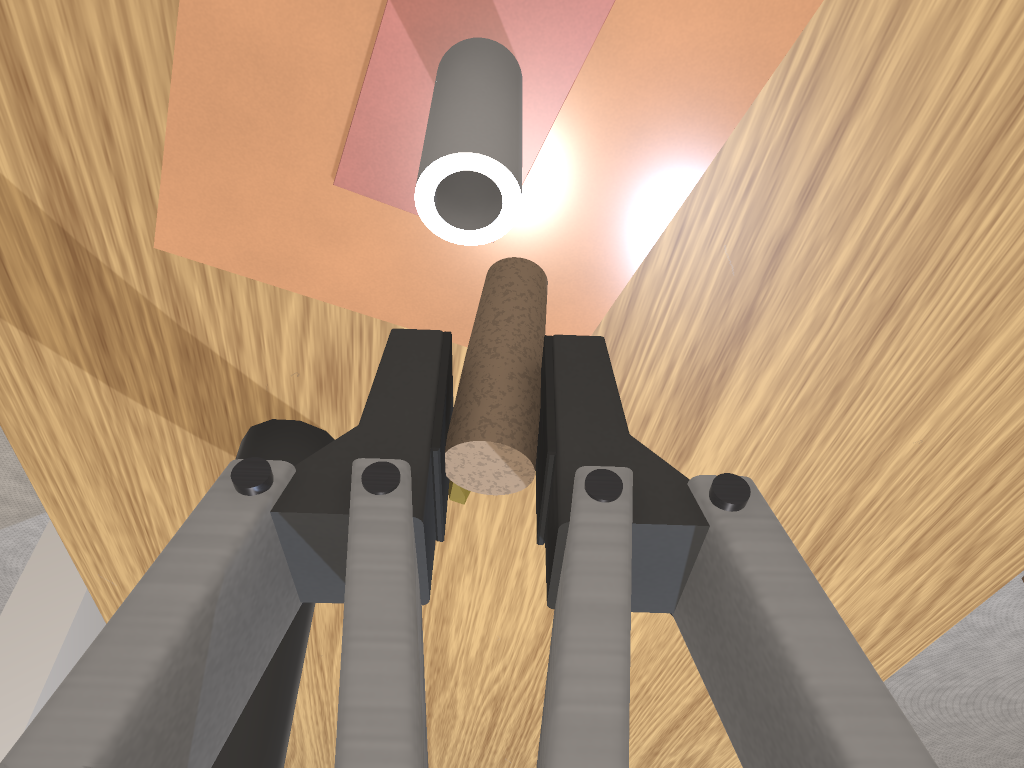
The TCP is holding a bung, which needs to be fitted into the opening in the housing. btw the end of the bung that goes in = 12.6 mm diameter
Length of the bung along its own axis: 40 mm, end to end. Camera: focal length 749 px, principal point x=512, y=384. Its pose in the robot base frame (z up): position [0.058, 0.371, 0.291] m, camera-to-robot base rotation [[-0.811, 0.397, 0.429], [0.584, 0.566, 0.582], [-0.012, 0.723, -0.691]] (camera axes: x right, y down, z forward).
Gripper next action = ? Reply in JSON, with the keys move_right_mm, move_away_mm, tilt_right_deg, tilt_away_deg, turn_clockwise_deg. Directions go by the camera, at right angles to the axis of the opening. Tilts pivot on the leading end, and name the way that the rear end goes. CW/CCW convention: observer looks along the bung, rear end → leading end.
{"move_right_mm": -9.6, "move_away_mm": -4.5, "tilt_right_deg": 5, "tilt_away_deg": -3, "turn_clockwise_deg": 0}
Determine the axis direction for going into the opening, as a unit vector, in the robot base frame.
[0.00, 0.00, -1.00]
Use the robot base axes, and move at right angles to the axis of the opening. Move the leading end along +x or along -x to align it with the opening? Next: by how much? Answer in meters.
0.0046 m +x
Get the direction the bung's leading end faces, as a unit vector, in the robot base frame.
[-0.11, 0.02, -0.99]
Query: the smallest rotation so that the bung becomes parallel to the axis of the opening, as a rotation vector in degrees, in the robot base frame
[-1, -6, 0]
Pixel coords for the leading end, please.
x=516, y=281
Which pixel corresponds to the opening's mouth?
x=468, y=201
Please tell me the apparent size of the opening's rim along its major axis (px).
69
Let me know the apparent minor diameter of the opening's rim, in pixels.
59
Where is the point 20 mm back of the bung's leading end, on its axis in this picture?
x=504, y=364
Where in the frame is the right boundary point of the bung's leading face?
x=547, y=285
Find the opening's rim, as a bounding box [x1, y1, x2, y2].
[434, 170, 502, 230]
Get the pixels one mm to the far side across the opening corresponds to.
4.6
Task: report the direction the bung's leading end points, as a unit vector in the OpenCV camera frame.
[0.11, -0.75, 0.65]
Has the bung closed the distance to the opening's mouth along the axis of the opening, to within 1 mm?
no
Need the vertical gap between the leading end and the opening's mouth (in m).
0.0176
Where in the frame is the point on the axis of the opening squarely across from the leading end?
x=463, y=257
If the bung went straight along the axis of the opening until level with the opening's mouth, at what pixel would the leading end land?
x=517, y=224
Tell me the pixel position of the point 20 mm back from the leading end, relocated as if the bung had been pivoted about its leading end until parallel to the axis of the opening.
x=515, y=360
